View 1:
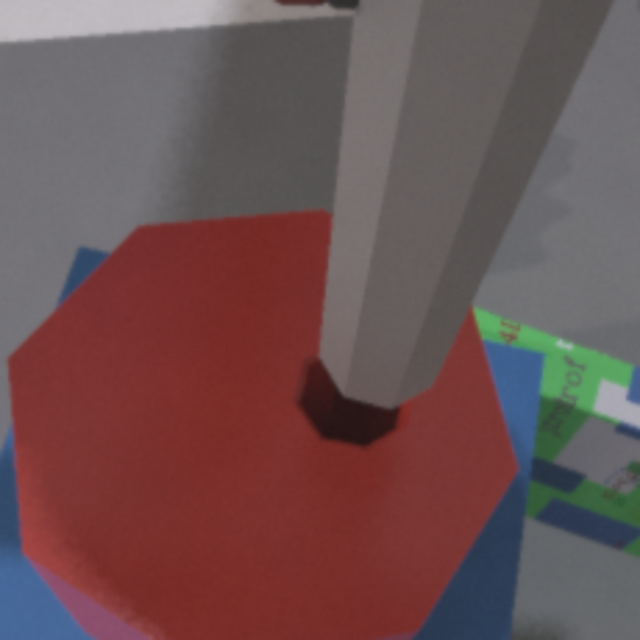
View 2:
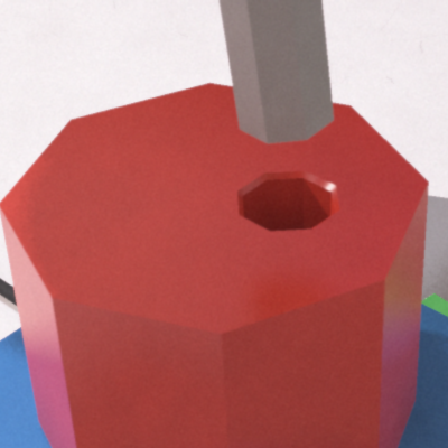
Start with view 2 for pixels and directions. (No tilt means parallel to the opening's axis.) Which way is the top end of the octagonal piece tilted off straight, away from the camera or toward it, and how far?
Toward the camera, 5 degrees
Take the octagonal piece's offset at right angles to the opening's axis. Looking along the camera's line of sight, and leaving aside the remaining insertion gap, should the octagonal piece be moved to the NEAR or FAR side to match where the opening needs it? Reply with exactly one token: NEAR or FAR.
FAR
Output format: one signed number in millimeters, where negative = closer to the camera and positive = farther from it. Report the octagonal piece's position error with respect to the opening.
-3
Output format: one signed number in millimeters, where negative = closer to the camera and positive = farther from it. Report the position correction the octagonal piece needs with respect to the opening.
3
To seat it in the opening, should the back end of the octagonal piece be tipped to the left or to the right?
right
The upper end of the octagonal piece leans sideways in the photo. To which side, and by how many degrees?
Left, 5°
